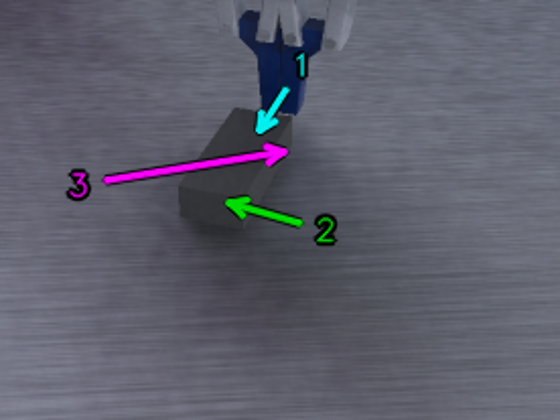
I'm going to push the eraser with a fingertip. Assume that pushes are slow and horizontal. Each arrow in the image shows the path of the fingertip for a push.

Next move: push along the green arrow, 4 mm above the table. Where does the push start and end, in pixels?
From (299, 223) to (229, 203)

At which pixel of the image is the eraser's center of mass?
(238, 164)

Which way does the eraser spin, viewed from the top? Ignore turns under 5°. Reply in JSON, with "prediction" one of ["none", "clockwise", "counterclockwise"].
{"prediction": "clockwise"}
